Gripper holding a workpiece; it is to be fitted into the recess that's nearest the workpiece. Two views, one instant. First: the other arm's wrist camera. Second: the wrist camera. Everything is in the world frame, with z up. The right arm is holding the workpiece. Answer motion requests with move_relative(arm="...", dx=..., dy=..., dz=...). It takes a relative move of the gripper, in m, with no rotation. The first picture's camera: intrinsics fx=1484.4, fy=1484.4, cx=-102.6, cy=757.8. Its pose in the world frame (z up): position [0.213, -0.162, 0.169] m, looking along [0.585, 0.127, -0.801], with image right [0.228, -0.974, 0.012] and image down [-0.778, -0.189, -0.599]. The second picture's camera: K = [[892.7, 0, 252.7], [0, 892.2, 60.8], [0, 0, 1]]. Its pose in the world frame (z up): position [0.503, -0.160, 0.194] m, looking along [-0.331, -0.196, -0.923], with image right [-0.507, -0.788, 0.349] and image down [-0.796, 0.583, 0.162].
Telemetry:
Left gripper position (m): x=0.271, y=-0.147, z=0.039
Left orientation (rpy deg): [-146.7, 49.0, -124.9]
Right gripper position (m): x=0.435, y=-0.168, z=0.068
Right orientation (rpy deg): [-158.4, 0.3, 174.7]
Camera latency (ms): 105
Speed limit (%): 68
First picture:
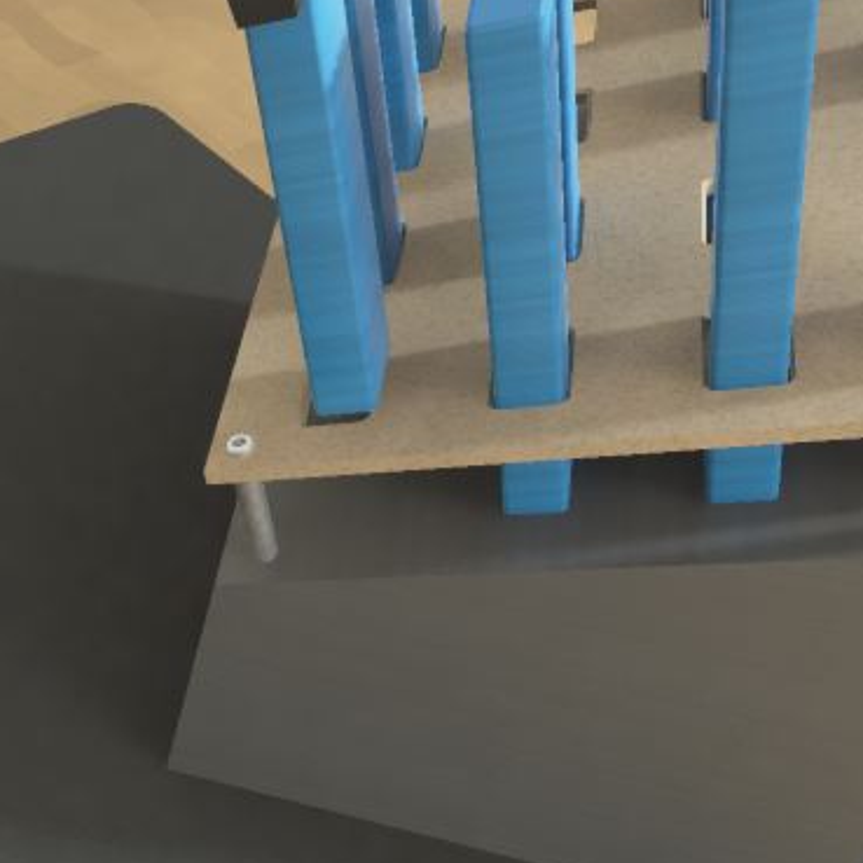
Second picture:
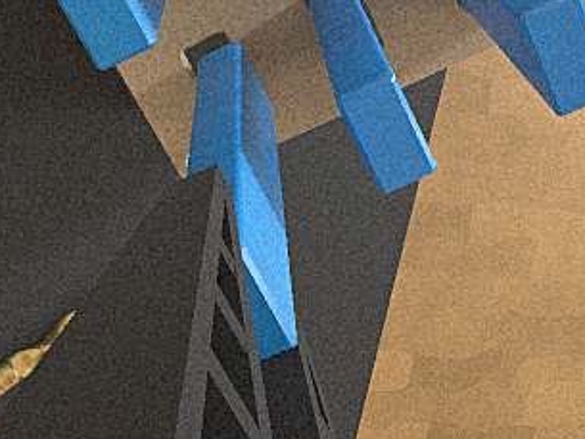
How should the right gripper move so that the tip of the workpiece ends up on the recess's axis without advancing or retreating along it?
move_relative(arm="right", dx=0.002, dy=0.002, dz=-0.001)
